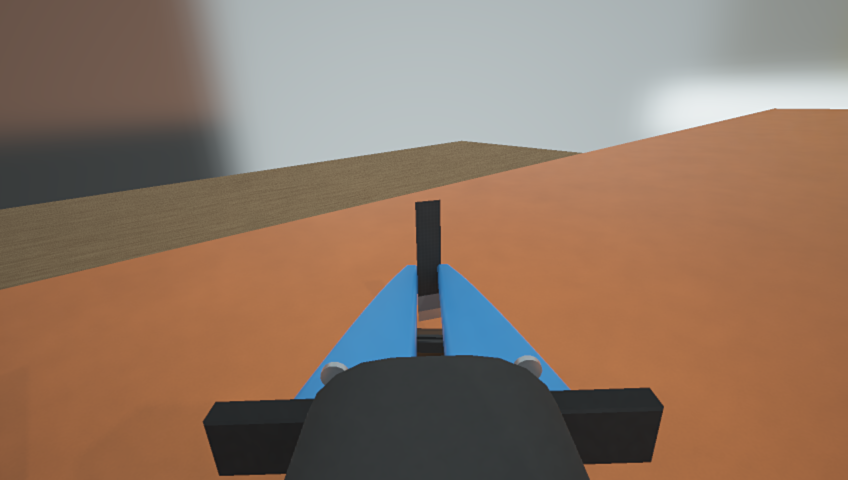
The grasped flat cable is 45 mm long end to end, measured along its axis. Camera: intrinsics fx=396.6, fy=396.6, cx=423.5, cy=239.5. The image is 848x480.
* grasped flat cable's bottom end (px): (430, 319)
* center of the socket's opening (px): (430, 337)
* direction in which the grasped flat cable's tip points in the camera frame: [0.02, 0.96, 0.29]
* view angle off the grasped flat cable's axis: 62°
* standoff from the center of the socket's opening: 6 mm
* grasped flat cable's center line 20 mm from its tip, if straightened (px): (428, 270)
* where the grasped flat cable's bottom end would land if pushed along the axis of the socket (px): (430, 332)
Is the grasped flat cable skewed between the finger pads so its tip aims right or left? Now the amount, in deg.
1° left
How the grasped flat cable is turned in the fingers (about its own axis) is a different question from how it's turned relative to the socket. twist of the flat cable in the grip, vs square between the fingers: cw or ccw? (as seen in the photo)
ccw
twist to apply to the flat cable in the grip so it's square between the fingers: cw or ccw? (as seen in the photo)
cw
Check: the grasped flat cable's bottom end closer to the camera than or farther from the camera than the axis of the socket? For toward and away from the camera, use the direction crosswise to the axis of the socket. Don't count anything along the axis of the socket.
farther
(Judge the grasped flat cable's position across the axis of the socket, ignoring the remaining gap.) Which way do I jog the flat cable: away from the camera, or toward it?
toward
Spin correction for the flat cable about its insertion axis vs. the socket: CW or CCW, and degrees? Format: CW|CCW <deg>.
CW 24
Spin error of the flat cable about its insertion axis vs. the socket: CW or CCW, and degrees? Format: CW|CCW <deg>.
CCW 24
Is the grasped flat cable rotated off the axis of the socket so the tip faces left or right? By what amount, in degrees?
1° left
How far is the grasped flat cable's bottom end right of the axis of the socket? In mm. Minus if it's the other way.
0
